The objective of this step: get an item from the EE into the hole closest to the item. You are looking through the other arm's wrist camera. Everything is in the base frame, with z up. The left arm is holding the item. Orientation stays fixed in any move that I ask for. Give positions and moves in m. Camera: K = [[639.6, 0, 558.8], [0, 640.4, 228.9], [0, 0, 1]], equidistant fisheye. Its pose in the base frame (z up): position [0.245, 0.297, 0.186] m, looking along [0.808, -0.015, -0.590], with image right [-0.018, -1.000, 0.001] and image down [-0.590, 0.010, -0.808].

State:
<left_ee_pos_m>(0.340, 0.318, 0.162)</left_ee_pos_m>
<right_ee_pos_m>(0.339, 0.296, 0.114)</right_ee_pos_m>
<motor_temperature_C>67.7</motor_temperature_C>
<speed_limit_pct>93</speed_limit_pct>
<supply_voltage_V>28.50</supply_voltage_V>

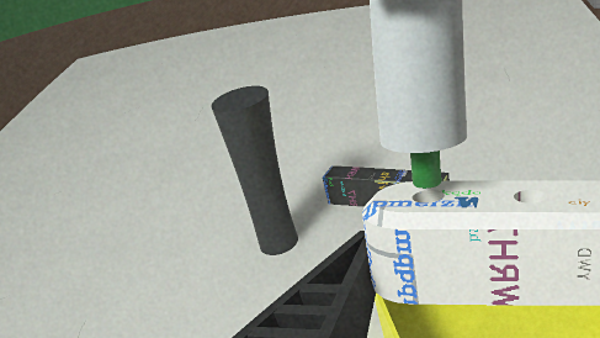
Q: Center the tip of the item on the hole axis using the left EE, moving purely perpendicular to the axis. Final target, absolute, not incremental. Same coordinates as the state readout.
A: (0.340, 0.318, 0.162)
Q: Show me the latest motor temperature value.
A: 67.7 C
